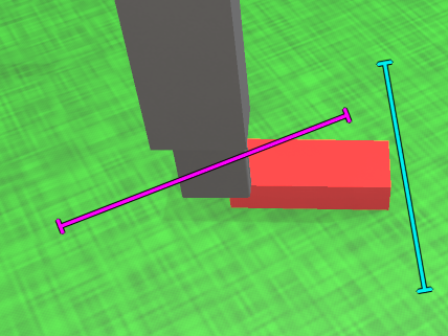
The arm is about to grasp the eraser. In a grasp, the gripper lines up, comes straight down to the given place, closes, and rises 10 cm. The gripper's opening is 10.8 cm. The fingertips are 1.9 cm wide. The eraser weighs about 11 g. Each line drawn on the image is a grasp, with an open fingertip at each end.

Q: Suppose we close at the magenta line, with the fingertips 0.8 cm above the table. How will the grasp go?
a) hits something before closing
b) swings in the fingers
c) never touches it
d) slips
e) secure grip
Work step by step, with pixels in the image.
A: Open fingertips: (60, 226) and (347, 115)
Way in: clear.
The fingers overlap it by 0.4 cm from their tips.
They meet a corner or a slope.
That's too steep for friction to hold.
Answer: d
